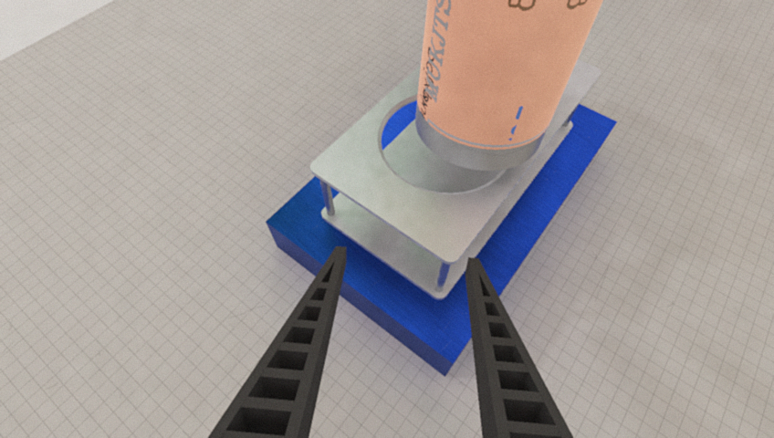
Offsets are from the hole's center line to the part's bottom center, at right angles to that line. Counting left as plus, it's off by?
-15.1 mm
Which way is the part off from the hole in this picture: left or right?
right
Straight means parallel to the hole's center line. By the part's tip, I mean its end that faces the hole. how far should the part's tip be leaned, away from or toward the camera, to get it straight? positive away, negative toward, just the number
+5°
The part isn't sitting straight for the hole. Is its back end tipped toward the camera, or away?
Away
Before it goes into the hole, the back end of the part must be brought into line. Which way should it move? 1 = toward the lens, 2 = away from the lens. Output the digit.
1
